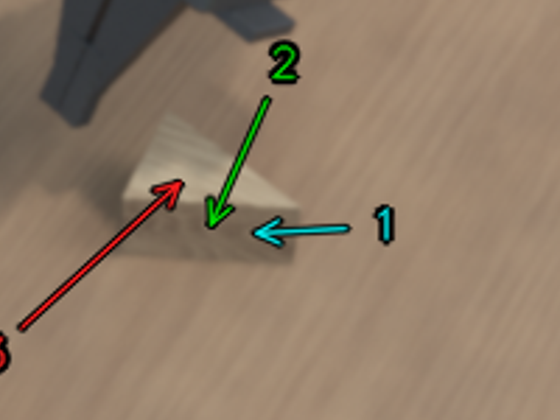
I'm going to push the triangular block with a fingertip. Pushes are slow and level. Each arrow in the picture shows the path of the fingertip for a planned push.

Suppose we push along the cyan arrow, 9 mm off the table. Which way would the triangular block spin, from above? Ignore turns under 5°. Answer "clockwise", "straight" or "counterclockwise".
clockwise
